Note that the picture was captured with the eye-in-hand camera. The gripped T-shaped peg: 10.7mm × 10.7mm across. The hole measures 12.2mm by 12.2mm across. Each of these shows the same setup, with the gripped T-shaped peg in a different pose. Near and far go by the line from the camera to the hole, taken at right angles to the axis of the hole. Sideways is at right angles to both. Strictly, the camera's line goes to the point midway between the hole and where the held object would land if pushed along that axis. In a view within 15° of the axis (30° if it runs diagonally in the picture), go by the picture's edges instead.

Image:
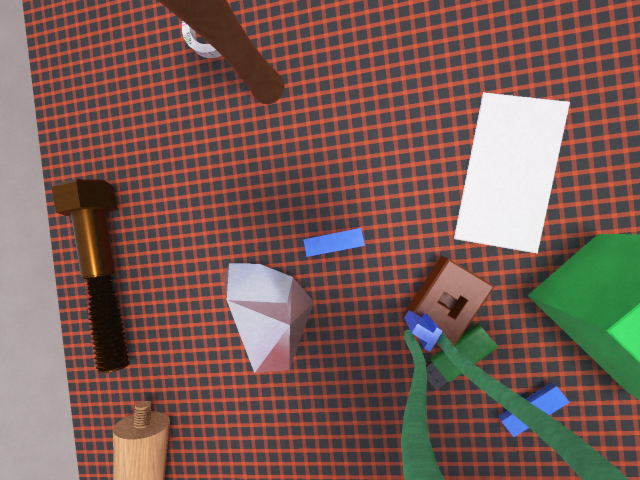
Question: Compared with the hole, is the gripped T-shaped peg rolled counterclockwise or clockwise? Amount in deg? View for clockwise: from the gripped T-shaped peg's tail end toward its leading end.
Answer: counterclockwise, 2°

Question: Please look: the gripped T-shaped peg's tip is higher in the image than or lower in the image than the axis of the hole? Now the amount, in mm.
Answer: lower, 8.8 mm

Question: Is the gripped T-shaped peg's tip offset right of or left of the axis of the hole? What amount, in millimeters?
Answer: left, 18.4 mm

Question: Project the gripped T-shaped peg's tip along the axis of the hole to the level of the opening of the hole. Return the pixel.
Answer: (415, 318)

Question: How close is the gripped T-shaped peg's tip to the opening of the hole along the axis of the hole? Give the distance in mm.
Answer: Hard to tell when looking along the axis: about 0 to 15 mm. A side view would help.

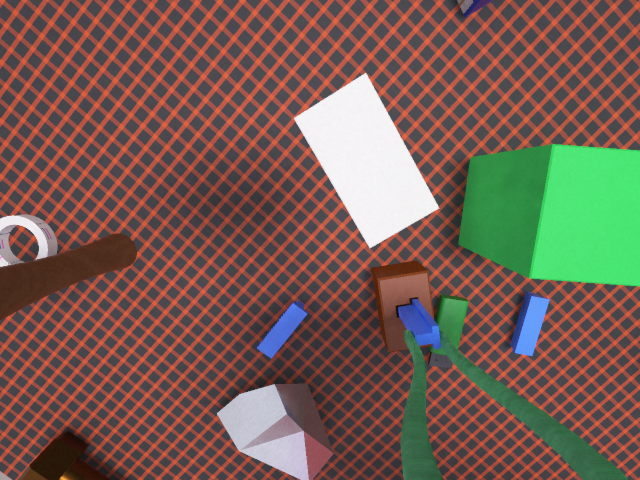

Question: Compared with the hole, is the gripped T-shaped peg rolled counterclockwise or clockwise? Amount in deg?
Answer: 0°

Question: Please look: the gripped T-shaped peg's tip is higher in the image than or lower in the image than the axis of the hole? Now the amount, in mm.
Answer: higher, 0.3 mm

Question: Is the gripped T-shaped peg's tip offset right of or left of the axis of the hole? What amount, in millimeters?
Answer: right, 0.2 mm

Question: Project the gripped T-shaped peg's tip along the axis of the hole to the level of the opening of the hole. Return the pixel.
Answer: (408, 309)

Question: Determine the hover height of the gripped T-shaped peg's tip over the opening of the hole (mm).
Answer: 0.5 mm

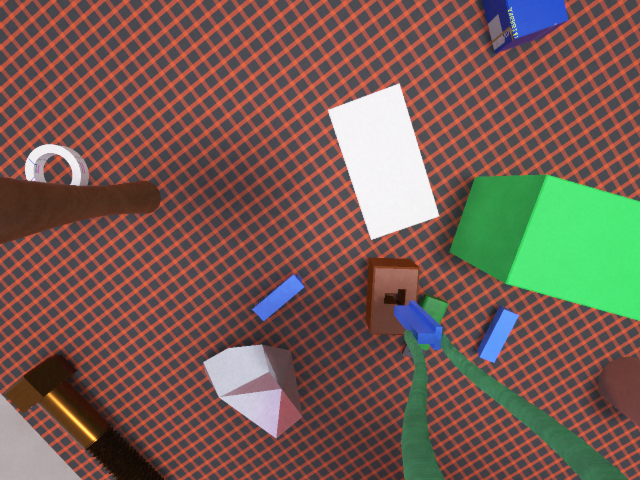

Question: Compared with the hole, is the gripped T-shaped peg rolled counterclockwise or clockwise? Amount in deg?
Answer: 0°

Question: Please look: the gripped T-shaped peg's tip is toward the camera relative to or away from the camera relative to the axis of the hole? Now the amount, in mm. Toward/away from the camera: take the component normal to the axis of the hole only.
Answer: toward, 1.3 mm

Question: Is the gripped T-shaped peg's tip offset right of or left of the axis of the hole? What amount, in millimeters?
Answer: right, 1.0 mm

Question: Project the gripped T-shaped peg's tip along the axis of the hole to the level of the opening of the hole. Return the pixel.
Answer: (395, 296)

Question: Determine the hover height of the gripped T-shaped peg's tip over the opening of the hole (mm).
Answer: 23.3 mm

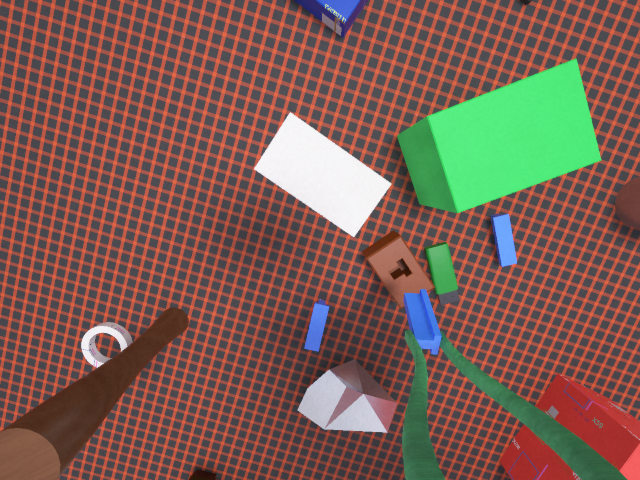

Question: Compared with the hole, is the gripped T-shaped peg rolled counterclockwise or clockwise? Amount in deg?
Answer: clockwise, 36°

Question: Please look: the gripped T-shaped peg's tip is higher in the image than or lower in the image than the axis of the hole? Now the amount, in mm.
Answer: lower, 1.6 mm

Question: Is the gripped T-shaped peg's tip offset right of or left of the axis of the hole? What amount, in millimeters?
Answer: left, 2.4 mm

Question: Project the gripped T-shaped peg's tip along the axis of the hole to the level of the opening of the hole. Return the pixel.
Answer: (395, 273)

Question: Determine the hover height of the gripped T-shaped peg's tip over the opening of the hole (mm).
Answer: 49.9 mm

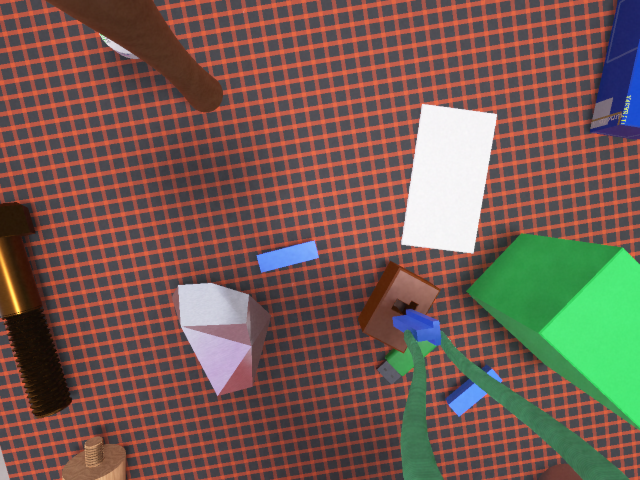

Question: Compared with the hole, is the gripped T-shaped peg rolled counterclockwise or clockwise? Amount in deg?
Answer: counterclockwise, 35°

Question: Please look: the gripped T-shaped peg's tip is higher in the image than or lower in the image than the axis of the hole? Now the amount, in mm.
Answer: lower, 2.7 mm

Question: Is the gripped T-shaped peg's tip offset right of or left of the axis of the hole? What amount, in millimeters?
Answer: left, 3.4 mm

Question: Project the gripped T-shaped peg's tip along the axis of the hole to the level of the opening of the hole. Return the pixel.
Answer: (397, 313)

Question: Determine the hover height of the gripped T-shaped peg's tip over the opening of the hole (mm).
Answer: 11.5 mm

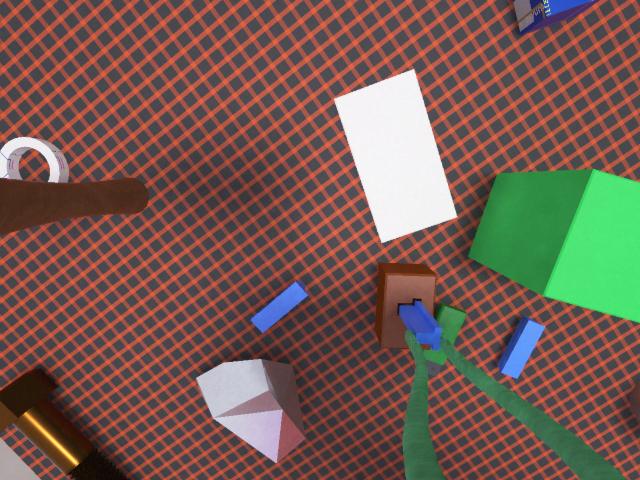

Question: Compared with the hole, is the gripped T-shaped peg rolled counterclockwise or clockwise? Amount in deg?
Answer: 0°

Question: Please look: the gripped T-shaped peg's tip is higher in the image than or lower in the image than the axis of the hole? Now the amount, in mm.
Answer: 0.0 mm

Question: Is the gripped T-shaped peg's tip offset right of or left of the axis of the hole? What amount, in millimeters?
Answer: 0.0 mm

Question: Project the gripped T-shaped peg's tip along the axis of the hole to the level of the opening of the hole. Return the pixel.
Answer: (409, 309)

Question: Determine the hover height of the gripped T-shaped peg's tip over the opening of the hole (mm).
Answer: 0.8 mm

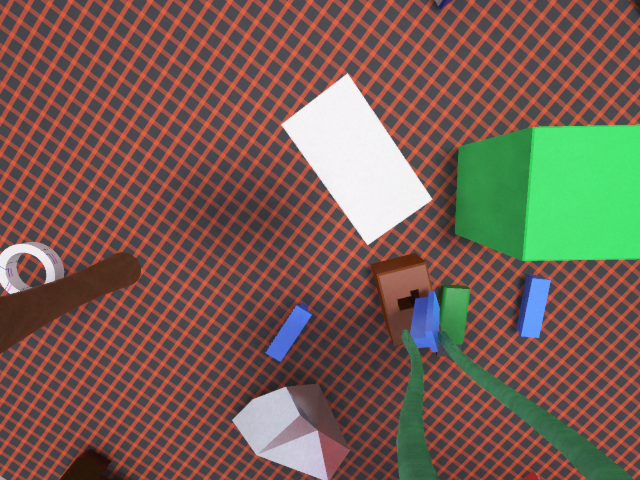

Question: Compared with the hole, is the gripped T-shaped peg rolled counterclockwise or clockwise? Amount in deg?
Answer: counterclockwise, 4°

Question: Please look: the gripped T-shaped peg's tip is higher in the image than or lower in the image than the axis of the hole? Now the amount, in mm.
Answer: higher, 2.7 mm

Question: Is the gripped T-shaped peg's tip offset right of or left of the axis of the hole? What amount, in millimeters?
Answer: right, 7.6 mm

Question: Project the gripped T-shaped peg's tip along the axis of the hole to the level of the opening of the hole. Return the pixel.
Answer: (424, 297)

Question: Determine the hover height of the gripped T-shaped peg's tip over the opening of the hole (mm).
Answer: 5.5 mm

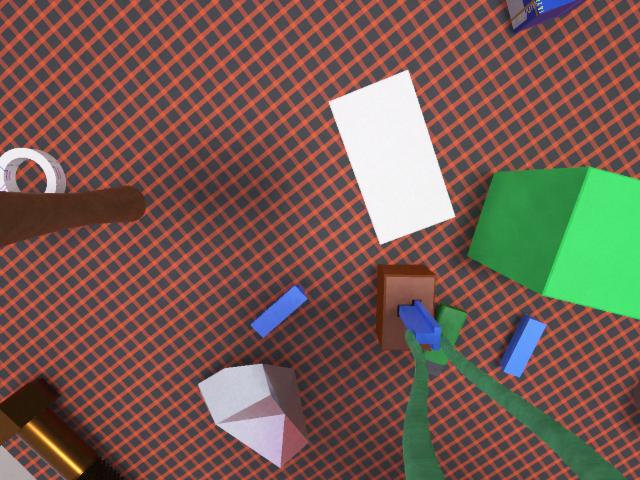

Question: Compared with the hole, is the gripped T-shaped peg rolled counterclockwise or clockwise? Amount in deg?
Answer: 0°

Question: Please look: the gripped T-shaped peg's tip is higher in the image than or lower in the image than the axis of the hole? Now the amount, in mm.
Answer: higher, 0.5 mm

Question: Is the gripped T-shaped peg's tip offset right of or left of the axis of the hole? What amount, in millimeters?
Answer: 0.0 mm

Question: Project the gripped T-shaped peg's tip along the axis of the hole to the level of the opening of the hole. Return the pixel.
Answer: (409, 310)

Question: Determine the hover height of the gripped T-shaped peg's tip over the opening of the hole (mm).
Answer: 0.2 mm
